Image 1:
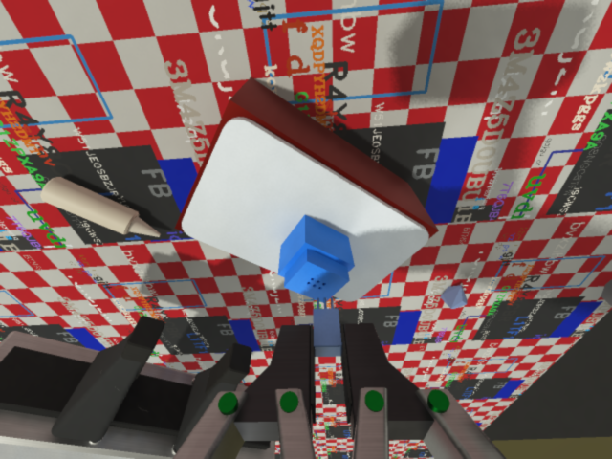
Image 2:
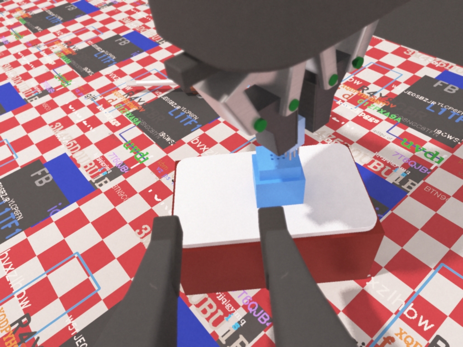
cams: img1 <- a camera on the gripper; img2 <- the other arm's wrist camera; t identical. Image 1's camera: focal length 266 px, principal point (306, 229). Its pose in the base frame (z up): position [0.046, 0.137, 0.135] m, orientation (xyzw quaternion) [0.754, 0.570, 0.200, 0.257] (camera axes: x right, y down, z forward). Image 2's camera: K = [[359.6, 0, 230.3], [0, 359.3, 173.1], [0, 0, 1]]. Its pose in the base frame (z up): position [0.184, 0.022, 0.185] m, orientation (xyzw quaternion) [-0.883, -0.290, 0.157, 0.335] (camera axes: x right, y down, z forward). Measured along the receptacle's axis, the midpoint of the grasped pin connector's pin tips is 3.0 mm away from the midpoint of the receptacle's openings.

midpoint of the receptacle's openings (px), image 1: (316, 283)
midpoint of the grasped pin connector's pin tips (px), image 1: (325, 300)
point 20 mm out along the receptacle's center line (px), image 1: (319, 334)
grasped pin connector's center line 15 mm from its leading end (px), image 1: (327, 337)
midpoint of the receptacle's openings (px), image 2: (277, 156)
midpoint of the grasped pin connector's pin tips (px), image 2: (292, 155)
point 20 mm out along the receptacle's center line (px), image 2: (278, 121)
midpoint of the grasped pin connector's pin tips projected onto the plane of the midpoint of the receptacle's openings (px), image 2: (291, 160)
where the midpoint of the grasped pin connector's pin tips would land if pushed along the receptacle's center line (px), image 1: (324, 294)
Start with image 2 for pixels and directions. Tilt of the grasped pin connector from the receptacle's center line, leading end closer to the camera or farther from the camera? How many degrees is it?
closer, 0.6 degrees
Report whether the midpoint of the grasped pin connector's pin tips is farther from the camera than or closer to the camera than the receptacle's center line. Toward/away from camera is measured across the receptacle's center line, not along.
closer
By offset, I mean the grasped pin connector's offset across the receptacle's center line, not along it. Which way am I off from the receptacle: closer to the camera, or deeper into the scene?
Closer to the camera.
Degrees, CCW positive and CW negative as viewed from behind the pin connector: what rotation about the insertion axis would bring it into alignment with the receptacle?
-36.1°
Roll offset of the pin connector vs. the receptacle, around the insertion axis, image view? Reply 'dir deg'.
ccw 36.1
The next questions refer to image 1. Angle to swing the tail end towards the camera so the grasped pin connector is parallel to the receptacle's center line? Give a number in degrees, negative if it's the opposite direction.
-2.1
